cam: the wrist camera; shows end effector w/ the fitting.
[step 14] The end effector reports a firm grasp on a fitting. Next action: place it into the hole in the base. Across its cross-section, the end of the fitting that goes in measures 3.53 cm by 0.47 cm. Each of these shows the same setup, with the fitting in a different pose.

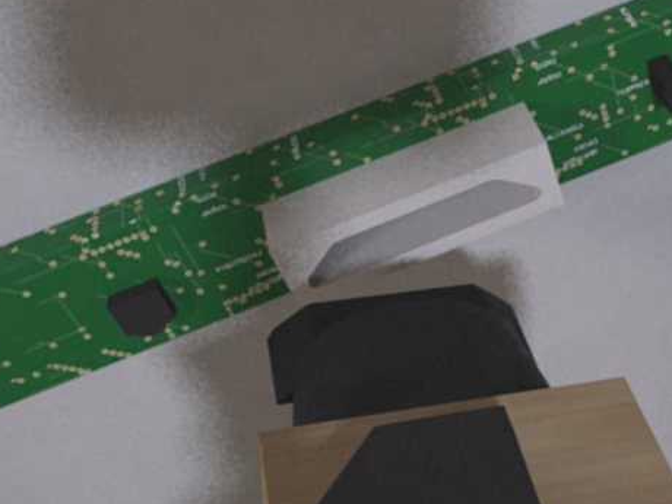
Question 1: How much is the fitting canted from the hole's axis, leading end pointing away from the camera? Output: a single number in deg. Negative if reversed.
0

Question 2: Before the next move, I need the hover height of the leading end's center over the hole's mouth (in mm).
12.0 mm

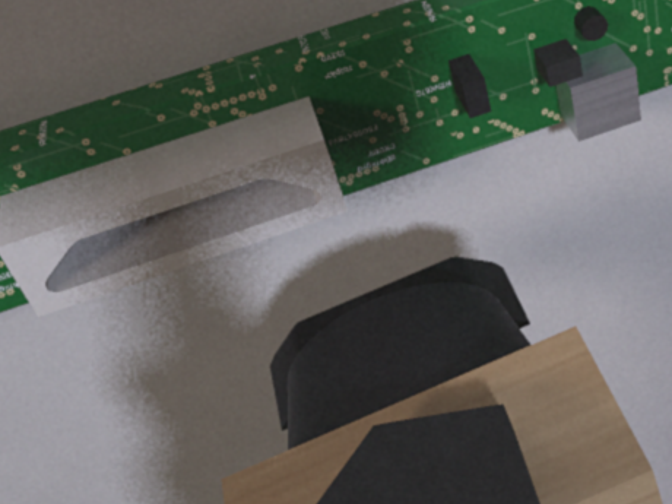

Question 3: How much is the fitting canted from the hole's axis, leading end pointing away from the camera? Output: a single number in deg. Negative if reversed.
1

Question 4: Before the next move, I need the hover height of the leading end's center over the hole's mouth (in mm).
8.2 mm

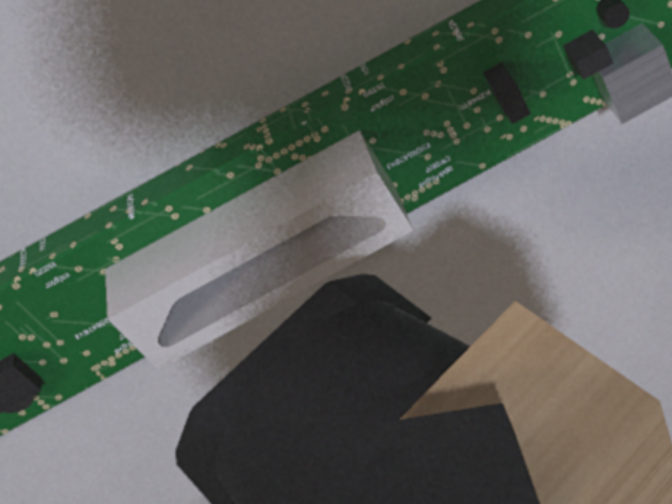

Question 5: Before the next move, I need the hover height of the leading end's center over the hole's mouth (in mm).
17.3 mm

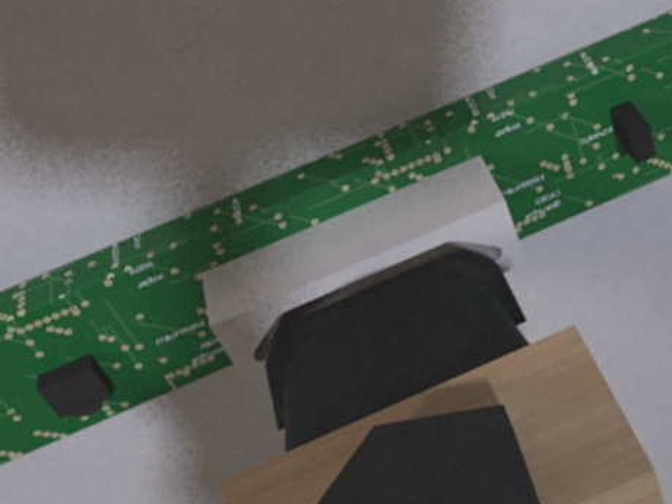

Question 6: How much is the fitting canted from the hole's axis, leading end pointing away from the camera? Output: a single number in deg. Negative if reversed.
0

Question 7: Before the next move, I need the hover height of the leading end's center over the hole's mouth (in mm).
0.8 mm

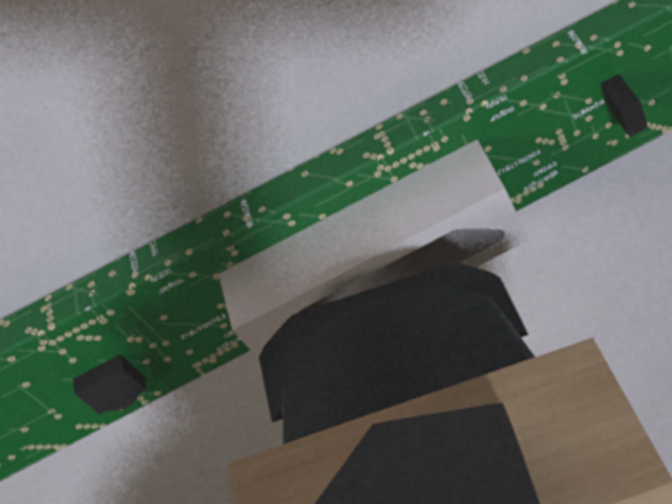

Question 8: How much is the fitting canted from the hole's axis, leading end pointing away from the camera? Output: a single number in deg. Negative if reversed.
7

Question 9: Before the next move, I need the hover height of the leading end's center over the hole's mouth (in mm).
5.7 mm

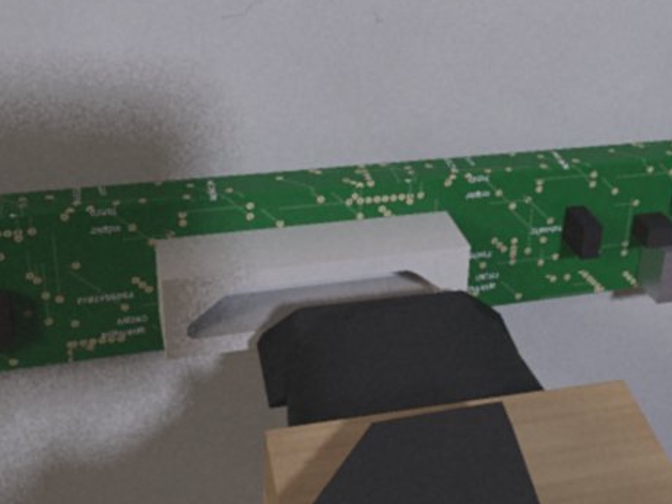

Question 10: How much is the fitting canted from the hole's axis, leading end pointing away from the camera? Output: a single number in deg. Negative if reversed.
-8

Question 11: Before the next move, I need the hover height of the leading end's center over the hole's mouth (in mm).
4.4 mm

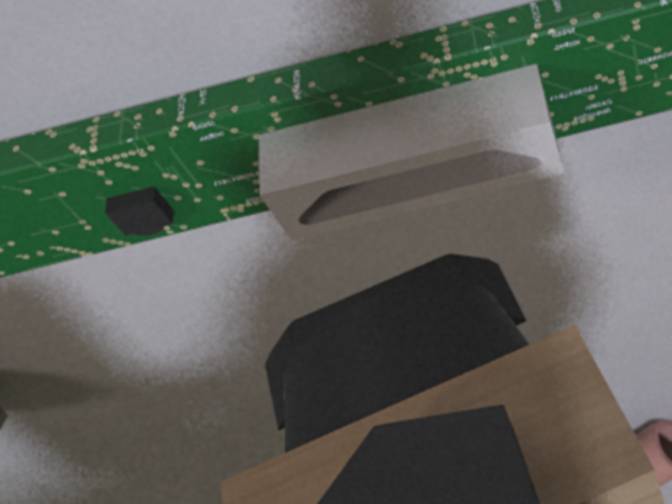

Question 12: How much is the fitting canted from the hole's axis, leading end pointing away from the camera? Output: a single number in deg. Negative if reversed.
16

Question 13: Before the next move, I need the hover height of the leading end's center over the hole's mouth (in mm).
17.3 mm

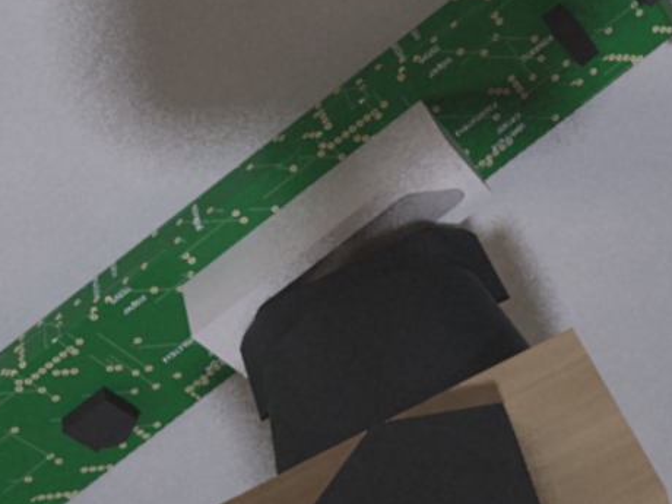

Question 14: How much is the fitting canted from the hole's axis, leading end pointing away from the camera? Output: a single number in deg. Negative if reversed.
-10

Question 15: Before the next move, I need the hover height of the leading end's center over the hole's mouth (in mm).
2.7 mm
